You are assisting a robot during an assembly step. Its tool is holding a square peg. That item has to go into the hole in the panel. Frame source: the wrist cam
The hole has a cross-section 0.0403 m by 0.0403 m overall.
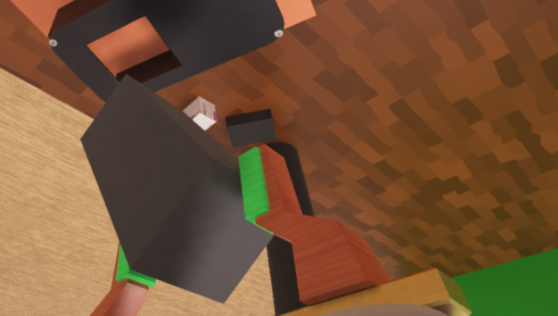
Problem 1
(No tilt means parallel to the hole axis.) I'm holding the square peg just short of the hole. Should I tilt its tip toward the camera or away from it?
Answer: Toward the camera.
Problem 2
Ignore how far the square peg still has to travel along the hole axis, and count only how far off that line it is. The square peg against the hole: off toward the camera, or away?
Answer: away
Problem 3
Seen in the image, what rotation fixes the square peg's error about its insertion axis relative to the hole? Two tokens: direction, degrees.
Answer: clockwise 17
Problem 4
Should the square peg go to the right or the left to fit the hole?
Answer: It should go to the left.
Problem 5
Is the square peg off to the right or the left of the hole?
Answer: It's off to the right.
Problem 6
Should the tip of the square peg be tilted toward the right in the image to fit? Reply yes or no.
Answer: yes
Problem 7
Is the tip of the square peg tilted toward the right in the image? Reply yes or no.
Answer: no
